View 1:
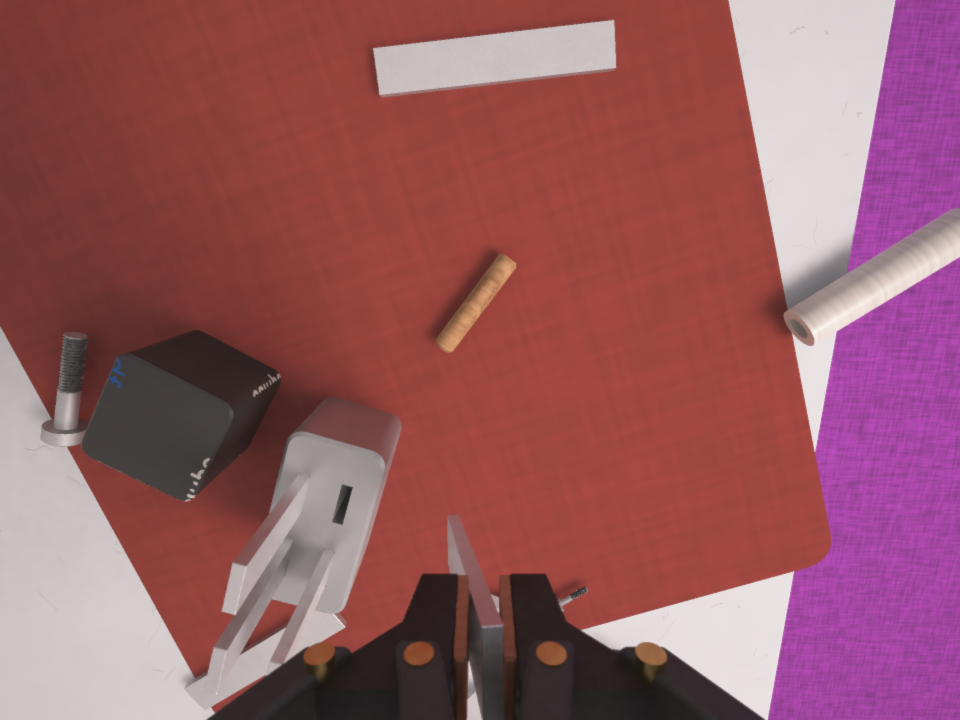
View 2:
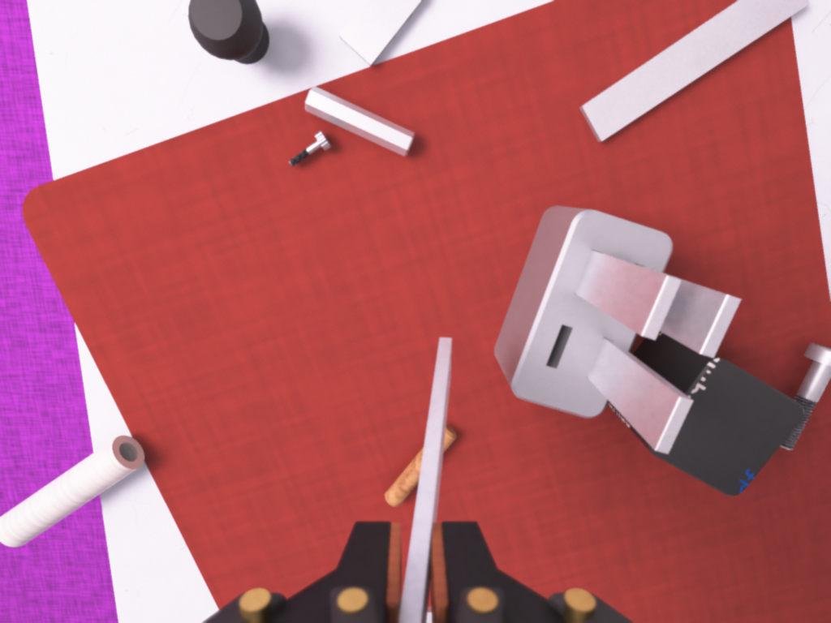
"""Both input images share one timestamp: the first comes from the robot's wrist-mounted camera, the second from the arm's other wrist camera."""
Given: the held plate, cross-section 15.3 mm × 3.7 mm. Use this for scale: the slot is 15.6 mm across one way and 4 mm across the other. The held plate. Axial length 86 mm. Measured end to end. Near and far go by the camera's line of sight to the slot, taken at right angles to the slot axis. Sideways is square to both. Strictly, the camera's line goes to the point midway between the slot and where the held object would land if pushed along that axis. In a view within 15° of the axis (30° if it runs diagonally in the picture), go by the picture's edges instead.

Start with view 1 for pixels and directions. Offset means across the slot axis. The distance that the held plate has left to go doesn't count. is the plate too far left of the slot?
no
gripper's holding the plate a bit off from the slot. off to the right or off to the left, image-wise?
to the right
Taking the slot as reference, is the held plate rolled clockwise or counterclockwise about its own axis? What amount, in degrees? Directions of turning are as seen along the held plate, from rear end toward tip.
counterclockwise, 17°
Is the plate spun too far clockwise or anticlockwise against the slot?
anticlockwise
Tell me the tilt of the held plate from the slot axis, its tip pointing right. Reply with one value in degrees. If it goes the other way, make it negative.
-2
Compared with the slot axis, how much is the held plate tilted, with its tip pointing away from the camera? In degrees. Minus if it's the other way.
20
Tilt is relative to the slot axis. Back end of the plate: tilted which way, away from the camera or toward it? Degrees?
Toward the camera, 20°
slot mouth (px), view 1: (342, 504)
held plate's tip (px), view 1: (453, 539)
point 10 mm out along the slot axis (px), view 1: (334, 519)
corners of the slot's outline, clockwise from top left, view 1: (341, 484), (352, 487), (342, 525), (331, 522)
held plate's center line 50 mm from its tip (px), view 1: (469, 595)
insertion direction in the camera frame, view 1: [0.00, -0.24, 0.97]
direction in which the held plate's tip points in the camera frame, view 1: [-0.13, 0.08, 0.99]
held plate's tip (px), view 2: (445, 357)
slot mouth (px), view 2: (559, 346)
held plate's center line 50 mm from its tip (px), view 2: (429, 489)
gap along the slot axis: 18 mm
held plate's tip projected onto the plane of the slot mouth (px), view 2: (442, 340)
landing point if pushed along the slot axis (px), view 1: (455, 510)
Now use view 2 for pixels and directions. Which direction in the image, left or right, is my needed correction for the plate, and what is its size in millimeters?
Right, 34 mm
